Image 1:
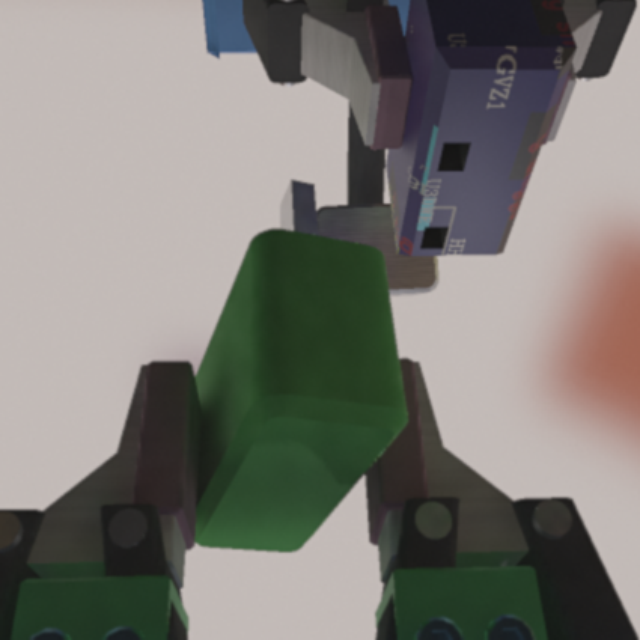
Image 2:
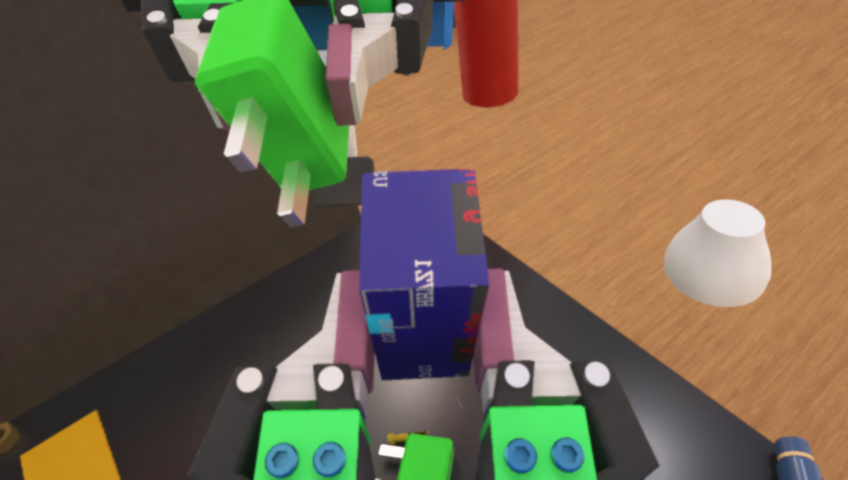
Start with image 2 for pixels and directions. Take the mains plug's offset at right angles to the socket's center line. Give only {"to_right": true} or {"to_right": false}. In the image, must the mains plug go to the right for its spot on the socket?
{"to_right": true}

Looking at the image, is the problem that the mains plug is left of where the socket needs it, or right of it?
It's left of it.

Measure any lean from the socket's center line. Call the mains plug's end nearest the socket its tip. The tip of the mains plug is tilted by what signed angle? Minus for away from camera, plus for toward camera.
+3.0°
